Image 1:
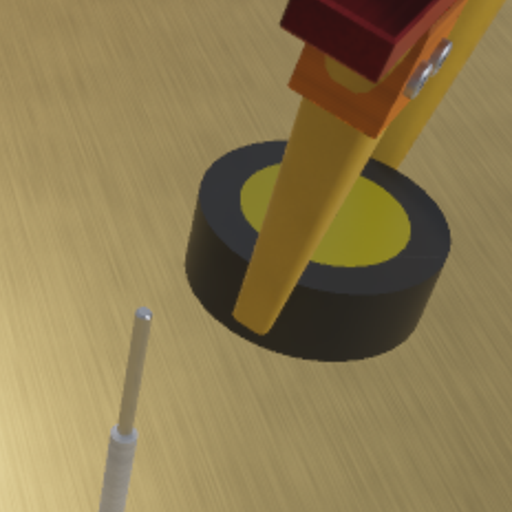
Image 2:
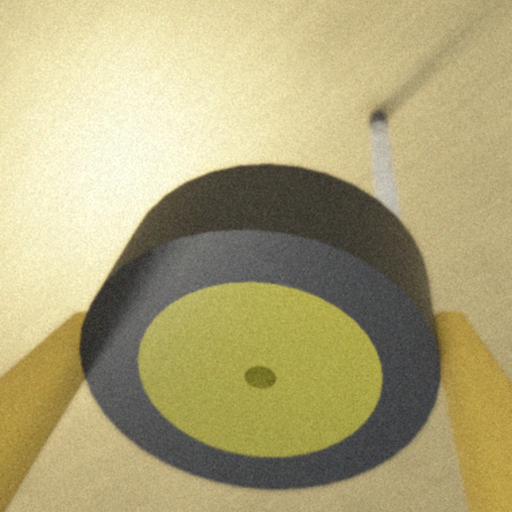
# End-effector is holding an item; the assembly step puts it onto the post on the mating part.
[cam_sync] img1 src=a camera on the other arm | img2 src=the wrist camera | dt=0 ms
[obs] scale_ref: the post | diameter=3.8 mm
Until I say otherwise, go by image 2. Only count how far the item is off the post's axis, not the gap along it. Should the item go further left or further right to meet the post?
right
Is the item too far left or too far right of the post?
left
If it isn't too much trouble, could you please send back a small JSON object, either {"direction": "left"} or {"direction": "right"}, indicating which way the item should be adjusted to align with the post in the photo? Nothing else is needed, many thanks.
{"direction": "right"}
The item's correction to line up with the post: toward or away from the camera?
Away
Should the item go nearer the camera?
No
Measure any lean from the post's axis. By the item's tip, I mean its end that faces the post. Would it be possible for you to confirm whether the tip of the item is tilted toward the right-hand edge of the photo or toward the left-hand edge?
It is tilted toward the right-hand edge.
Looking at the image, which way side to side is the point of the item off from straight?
Right
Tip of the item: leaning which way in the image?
Right
